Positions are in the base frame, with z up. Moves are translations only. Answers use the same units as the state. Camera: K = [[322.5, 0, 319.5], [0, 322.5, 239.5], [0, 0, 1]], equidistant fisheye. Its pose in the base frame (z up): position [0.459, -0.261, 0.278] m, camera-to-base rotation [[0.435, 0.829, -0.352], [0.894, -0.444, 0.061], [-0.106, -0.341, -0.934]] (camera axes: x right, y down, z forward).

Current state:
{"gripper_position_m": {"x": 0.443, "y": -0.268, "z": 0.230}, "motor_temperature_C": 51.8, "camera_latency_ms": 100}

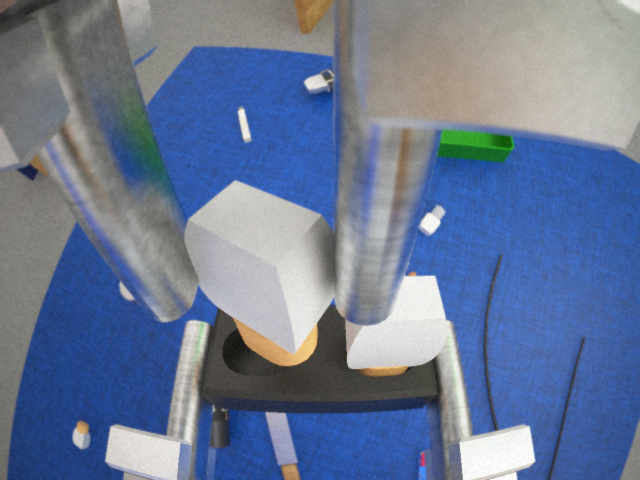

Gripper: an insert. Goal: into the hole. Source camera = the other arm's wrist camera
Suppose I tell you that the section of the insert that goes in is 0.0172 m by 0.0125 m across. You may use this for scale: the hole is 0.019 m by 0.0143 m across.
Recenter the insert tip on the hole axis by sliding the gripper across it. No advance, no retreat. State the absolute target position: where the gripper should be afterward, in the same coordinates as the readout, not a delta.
{"x": 0.438, "y": -0.274, "z": 0.230}
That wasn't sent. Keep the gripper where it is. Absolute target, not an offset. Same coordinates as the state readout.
{"x": 0.443, "y": -0.268, "z": 0.230}
